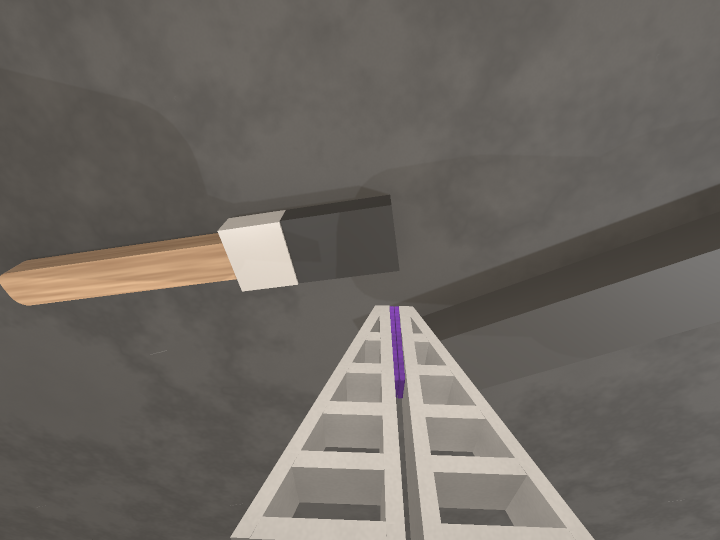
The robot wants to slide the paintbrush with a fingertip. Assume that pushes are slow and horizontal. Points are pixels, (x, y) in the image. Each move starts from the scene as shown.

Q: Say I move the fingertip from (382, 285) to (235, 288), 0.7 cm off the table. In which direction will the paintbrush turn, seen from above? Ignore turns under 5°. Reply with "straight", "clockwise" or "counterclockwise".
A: straight

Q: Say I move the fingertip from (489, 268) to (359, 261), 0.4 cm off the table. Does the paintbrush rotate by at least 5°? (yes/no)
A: no

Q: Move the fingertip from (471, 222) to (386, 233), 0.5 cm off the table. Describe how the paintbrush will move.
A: It slides along with almost no turn.

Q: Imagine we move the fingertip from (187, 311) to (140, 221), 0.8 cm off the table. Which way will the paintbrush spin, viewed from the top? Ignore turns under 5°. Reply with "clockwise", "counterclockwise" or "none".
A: clockwise

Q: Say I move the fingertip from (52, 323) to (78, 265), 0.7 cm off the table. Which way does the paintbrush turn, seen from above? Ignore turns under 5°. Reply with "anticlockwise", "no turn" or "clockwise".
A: clockwise

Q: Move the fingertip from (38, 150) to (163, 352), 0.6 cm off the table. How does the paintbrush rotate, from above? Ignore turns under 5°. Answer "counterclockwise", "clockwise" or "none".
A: counterclockwise
